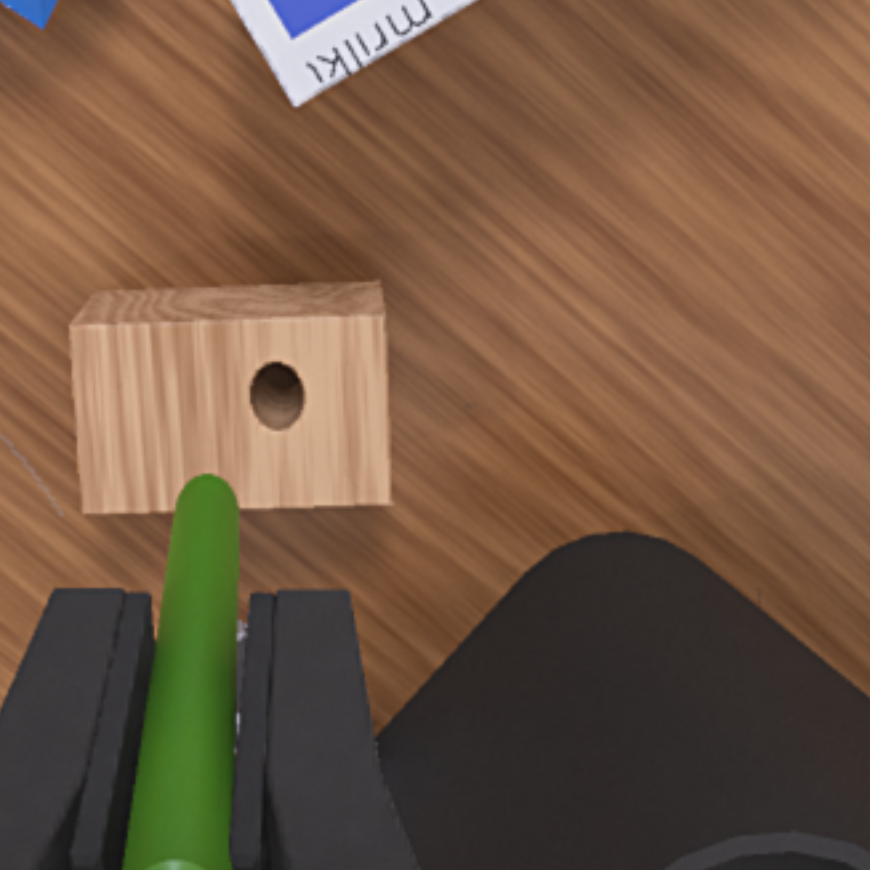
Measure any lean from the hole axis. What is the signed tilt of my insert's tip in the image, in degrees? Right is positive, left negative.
-4.1°
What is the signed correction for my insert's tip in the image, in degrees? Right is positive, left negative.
4.1°
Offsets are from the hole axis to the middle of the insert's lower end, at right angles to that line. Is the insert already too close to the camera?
Yes
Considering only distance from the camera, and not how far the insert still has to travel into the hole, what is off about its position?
It is too close to the camera
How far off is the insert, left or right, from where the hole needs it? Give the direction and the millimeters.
6.5 mm left
